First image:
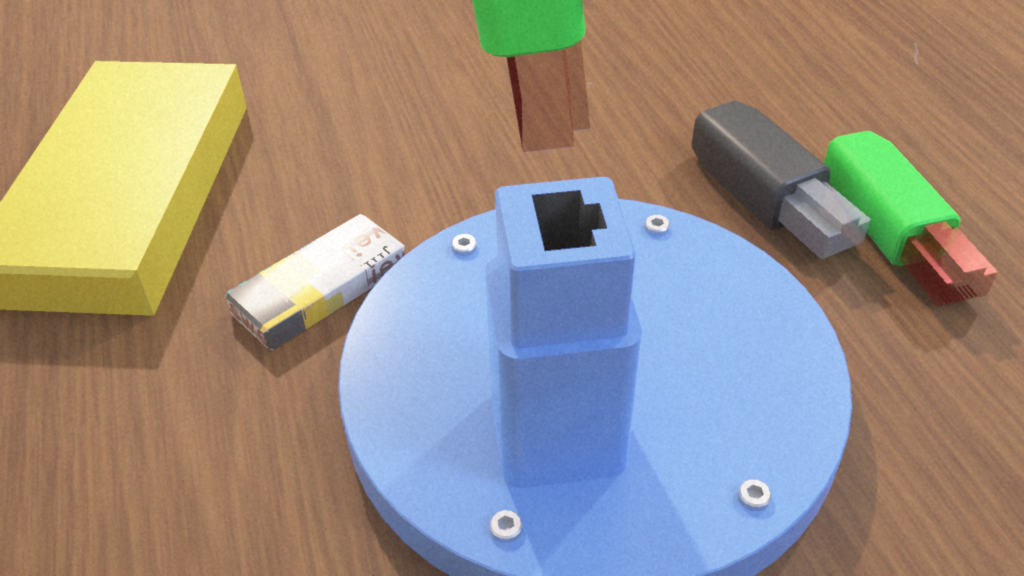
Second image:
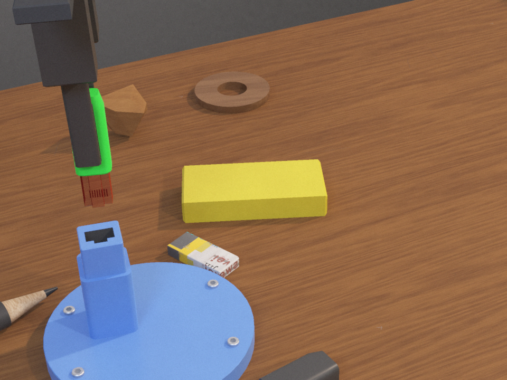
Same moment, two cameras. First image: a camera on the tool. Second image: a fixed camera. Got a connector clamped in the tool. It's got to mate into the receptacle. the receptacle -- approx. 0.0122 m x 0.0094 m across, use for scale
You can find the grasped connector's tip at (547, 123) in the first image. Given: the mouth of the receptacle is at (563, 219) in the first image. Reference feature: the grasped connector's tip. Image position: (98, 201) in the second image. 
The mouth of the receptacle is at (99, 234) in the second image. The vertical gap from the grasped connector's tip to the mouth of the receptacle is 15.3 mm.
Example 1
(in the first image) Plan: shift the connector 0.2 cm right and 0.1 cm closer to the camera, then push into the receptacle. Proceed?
Not yet. Tilt the connector's rear end 7 deg right, pivoting on its tip. Twist it 8 deg counterclockwise, as seen from its rear end. Then make that move, and guide it straight in.
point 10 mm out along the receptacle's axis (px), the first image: (564, 163)
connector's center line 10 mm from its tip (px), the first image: (537, 58)
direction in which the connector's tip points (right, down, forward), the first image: [0.14, 0.69, 0.71]
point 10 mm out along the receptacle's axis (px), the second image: (96, 215)
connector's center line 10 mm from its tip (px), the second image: (95, 180)
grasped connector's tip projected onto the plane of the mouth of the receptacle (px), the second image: (103, 231)
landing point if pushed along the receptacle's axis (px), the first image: (546, 212)
